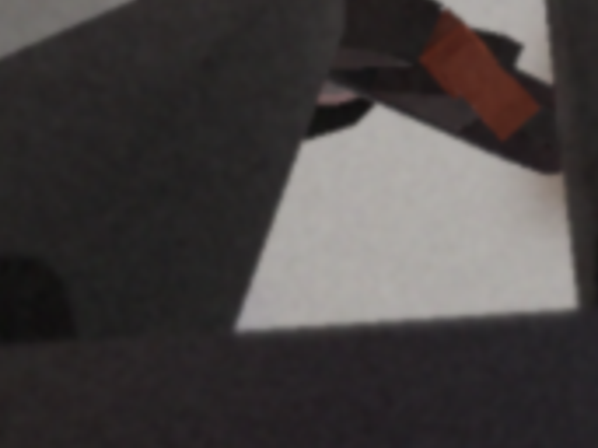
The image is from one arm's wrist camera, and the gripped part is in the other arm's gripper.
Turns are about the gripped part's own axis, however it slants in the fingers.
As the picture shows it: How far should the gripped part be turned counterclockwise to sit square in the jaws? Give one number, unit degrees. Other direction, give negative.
22

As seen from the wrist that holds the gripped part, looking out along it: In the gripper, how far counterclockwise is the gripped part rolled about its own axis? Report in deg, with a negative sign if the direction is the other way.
22

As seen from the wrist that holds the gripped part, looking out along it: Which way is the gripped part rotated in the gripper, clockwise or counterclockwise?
counterclockwise

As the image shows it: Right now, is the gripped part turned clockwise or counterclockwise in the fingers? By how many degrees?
22° clockwise
